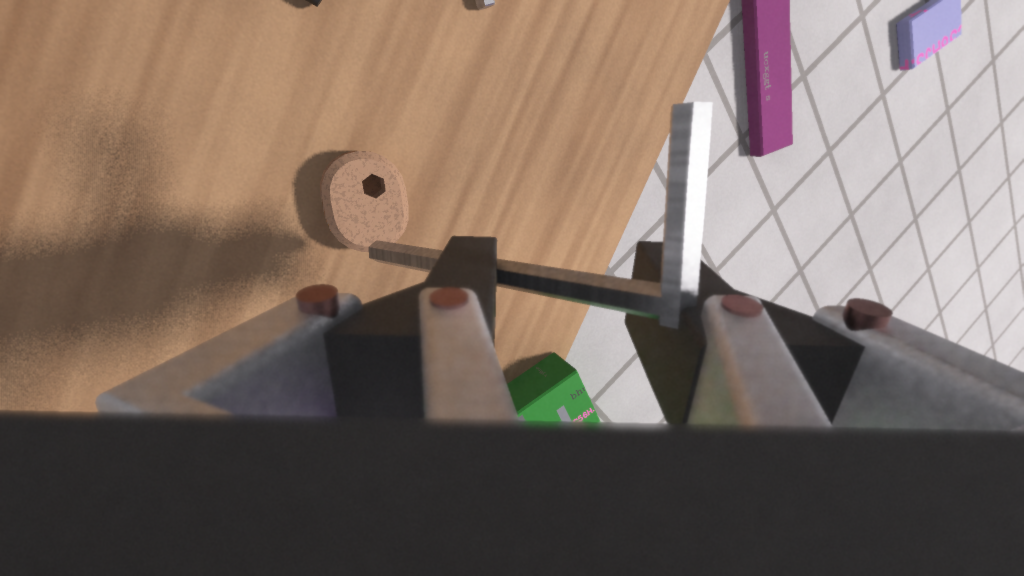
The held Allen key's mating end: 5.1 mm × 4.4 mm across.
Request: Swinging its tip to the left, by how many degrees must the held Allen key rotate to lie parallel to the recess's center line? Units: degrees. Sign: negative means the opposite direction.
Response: -23.9

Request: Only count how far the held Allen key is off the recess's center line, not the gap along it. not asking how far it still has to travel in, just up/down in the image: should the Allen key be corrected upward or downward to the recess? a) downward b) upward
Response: b

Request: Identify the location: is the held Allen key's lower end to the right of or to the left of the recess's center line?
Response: left

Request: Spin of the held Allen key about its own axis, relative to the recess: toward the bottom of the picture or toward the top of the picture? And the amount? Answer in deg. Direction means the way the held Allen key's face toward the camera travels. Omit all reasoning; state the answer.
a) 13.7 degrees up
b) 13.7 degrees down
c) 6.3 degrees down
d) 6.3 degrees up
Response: d

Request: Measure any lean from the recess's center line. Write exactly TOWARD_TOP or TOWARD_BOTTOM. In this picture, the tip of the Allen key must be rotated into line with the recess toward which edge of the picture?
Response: TOWARD_TOP

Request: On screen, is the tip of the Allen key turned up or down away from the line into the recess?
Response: down
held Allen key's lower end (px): (376, 251)
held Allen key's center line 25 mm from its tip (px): (447, 263)
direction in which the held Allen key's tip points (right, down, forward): [-0.74, -0.15, 0.66]
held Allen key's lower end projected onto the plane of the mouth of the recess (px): (370, 243)
